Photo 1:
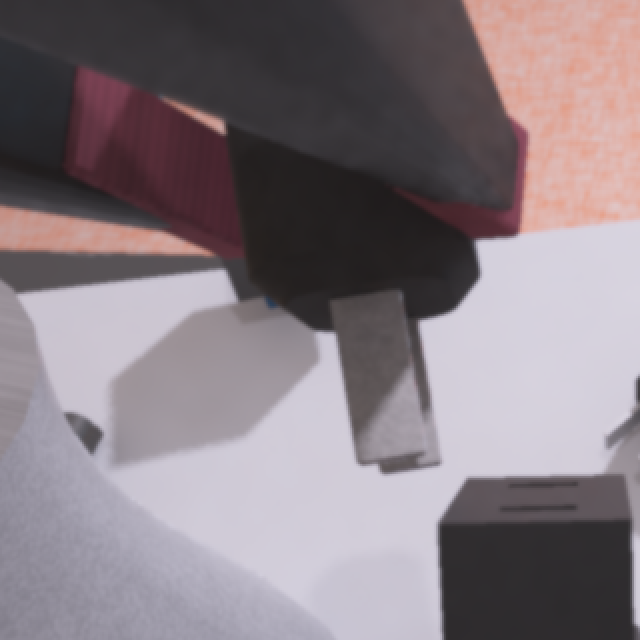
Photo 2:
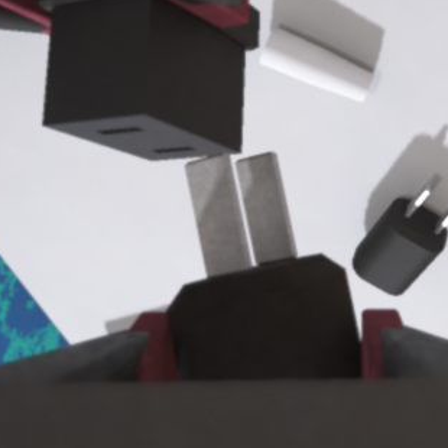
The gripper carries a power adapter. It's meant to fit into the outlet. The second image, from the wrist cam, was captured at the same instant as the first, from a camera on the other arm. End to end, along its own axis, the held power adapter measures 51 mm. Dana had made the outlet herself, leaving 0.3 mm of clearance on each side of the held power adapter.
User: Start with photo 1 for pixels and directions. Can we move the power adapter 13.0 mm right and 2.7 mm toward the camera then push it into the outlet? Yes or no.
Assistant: No. Swing the power adapter's tail end 7.1° right and 13.3° toward the camera, pivoting on its leading end. Twist it 2.2° clockwise, as seen from its tail end. Then make that move, and guide it straight in.
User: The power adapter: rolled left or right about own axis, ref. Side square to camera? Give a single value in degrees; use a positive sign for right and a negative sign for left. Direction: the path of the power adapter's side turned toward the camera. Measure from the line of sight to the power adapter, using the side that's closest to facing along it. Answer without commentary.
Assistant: -7.4
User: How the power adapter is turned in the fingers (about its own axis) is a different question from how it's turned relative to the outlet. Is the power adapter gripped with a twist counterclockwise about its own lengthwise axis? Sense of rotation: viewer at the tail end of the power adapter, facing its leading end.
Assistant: Yes
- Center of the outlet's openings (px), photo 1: (541, 495)
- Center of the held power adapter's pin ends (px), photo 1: (402, 466)
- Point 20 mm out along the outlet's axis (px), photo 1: (534, 284)
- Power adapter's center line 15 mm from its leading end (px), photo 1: (377, 314)
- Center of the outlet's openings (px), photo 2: (148, 140)
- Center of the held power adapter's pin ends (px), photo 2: (232, 156)
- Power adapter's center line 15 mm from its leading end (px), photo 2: (253, 263)
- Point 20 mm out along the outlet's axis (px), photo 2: (140, 280)
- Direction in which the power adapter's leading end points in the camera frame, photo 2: [-0.21, -0.98, 0.05]
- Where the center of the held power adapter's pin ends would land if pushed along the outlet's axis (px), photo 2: (232, 135)
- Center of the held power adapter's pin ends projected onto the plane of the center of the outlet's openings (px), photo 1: (404, 496)
